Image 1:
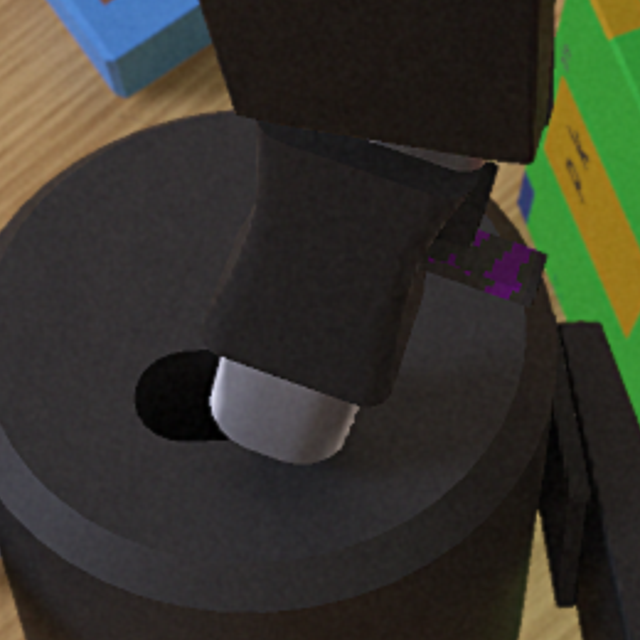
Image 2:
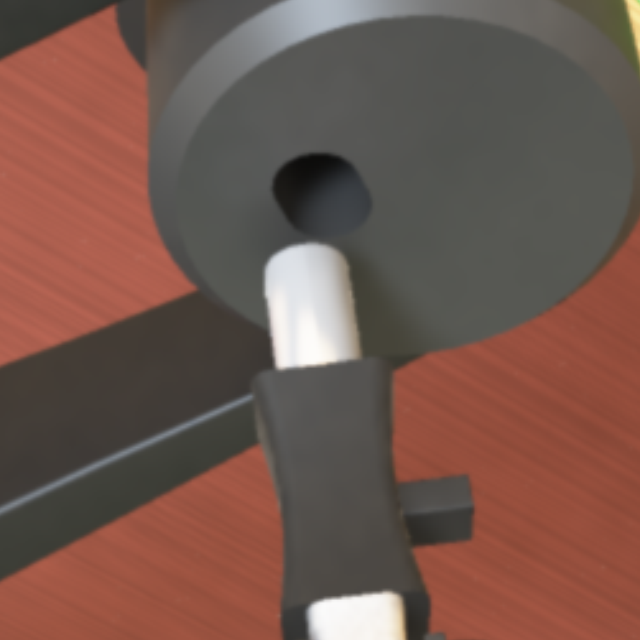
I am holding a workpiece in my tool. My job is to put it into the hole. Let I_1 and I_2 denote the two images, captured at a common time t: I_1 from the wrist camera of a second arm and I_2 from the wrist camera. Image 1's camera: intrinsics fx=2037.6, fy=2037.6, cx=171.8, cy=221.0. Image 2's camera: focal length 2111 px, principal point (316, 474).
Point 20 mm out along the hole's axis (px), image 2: (338, 394)
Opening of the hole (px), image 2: (322, 196)
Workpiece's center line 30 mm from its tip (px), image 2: (356, 632)
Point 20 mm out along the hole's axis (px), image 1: (183, 196)
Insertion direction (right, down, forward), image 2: [-0.05, -0.77, 0.64]
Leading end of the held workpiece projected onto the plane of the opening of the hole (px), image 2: (304, 249)

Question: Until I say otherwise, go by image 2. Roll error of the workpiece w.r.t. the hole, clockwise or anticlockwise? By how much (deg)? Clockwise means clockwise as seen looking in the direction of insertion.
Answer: Clockwise, 20°

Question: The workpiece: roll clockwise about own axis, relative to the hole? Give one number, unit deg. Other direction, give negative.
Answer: +20
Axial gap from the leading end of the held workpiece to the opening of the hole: 2.8 mm

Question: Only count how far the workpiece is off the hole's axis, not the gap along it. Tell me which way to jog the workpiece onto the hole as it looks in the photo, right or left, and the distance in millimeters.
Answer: Right, 1.7 millimeters

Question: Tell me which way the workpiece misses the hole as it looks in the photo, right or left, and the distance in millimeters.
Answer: Left, 1.7 millimeters
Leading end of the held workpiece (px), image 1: (279, 414)

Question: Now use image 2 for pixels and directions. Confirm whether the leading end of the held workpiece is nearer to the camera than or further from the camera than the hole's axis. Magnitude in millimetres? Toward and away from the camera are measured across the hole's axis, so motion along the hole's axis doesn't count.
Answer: Further, 5.4 mm

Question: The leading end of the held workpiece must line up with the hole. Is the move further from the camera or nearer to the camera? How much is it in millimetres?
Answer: Nearer, 5.4 mm
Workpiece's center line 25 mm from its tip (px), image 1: (364, 155)

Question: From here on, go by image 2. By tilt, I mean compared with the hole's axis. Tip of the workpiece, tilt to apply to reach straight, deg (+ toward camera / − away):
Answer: -11°

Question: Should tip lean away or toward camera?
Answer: away
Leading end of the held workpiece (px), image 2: (306, 274)

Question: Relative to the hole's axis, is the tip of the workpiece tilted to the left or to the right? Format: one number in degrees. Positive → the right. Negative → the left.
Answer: -3

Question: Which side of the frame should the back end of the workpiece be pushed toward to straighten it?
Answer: Left
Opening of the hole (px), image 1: (205, 394)
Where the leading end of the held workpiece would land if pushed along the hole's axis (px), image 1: (280, 438)
